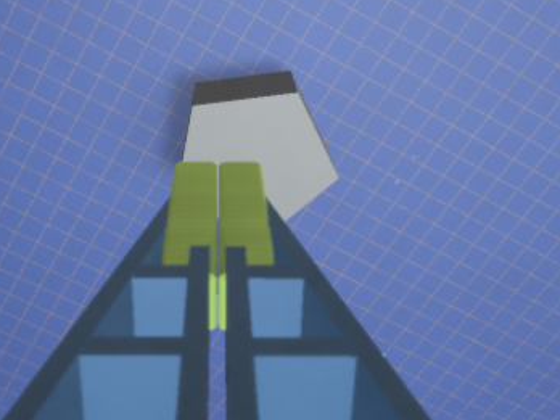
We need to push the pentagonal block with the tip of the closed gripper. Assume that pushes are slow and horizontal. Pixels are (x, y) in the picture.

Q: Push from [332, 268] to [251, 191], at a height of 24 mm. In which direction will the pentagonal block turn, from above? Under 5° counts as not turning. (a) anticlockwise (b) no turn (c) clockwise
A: c
